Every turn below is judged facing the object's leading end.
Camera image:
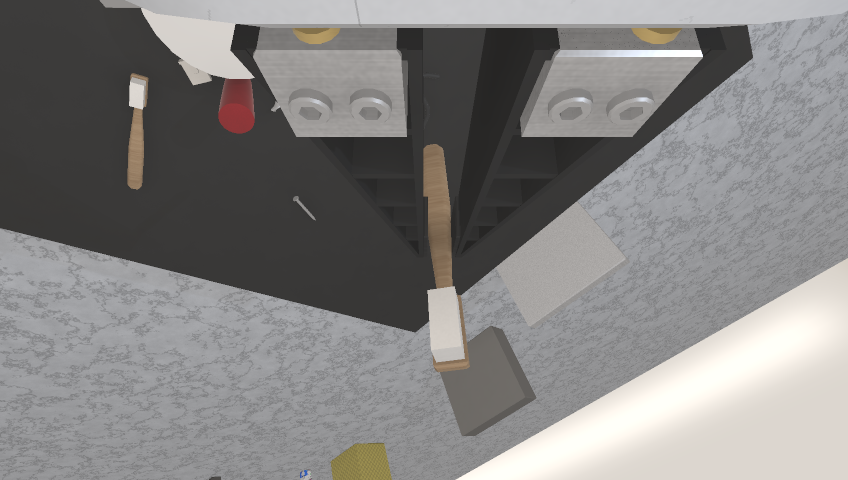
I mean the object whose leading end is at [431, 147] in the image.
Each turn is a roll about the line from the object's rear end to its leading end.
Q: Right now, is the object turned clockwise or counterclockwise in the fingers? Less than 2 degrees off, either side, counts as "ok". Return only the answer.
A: Clockwise
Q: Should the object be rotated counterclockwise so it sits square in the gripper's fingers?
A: Yes
